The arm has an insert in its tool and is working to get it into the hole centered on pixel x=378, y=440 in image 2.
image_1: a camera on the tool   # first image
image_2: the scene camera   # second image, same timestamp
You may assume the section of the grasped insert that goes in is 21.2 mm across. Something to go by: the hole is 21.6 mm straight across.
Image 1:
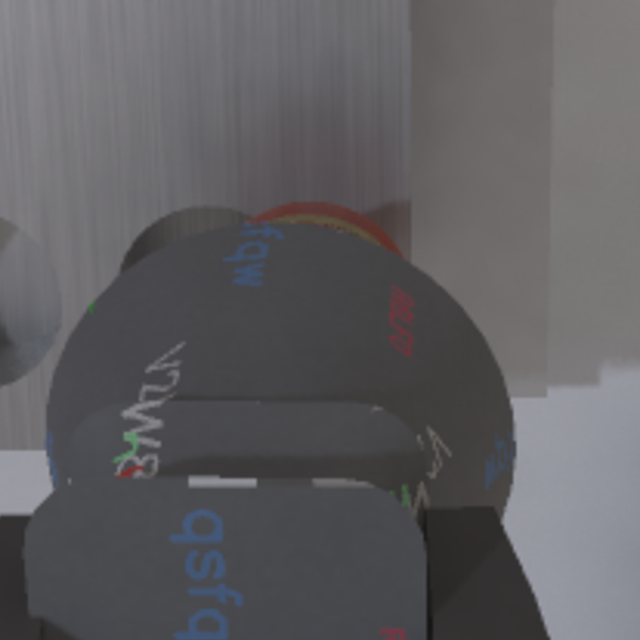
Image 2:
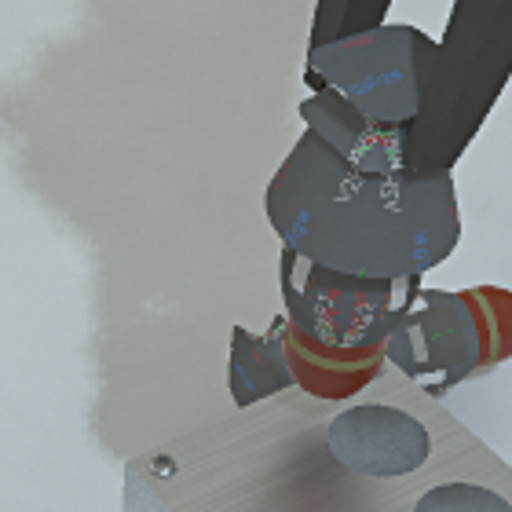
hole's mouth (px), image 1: (210, 298)
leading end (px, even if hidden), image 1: (316, 282)
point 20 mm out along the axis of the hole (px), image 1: (193, 353)
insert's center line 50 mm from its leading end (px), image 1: (271, 481)
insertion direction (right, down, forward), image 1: [0.01, -0.30, 0.95]
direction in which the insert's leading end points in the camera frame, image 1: [0.05, -0.34, 0.94]
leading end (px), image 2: (327, 374)
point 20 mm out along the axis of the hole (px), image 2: (389, 368)
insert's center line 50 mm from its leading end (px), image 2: (368, 188)
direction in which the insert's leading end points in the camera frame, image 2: [-0.13, 0.80, 0.59]
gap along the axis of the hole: 0.0113 m
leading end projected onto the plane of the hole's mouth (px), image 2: (322, 413)
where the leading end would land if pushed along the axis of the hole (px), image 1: (318, 254)
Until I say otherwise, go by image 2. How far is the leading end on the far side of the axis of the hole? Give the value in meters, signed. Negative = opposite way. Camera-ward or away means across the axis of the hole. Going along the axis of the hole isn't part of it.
0.0054
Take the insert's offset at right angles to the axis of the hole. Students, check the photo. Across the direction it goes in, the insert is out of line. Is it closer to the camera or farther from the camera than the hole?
Farther
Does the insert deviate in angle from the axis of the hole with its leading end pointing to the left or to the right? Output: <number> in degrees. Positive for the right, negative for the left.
-4
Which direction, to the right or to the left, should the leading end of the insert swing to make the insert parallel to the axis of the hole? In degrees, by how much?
right, 4 degrees
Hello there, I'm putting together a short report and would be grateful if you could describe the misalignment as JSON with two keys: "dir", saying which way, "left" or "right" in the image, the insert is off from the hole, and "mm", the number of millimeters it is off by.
{"dir": "left", "mm": 12.3}
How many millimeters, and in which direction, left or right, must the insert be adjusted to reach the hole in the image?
12.3 mm, right
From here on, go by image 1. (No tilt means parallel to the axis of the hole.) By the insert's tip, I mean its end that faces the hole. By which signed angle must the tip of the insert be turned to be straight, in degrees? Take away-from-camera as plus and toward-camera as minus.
+3°
